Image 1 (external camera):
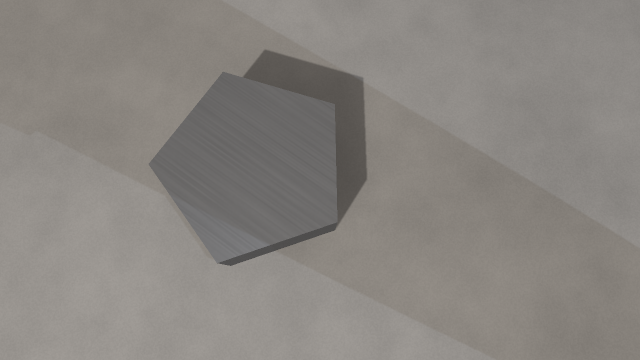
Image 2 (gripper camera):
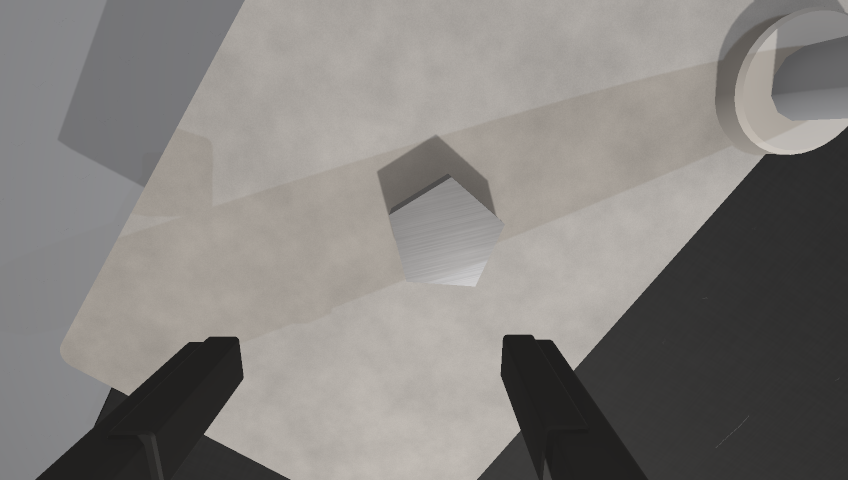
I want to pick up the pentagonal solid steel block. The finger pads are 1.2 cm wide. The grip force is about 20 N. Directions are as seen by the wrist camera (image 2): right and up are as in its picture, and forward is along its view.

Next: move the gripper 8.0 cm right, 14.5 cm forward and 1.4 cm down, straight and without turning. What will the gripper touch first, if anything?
Nothing

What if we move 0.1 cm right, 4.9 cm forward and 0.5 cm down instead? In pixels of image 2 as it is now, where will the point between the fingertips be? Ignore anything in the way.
(391, 334)

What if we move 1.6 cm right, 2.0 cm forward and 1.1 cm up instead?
(427, 308)

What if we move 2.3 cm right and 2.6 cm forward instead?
(445, 335)

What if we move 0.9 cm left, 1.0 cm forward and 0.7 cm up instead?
(349, 325)
